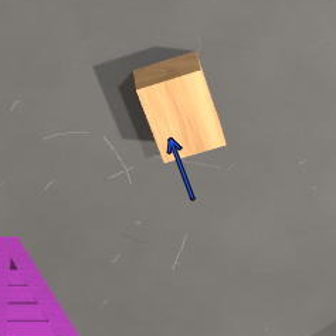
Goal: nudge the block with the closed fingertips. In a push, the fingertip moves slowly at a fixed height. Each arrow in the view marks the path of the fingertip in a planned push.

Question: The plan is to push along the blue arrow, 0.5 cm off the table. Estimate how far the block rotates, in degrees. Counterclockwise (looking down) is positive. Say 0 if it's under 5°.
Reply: -13
